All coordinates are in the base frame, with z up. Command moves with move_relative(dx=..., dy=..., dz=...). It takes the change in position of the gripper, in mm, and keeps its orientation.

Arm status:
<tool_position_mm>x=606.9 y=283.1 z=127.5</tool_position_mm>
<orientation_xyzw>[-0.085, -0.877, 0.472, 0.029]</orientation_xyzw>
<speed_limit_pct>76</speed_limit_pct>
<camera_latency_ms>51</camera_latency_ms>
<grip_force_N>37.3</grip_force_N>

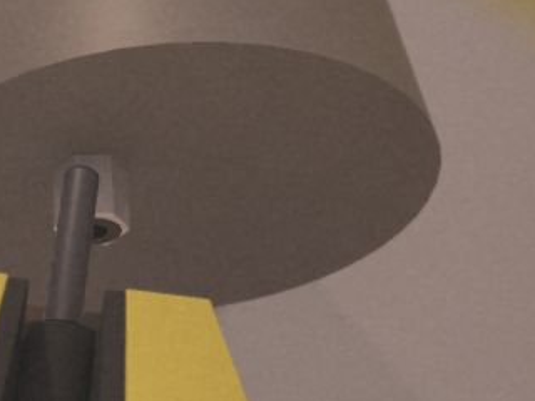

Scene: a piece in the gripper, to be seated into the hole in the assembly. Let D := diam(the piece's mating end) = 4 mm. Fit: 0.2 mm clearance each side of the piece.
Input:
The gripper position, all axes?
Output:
x=606.9 y=283.1 z=127.5
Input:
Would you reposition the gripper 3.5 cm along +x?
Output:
move_relative(dx=35.0, dy=0.0, dz=0.0)
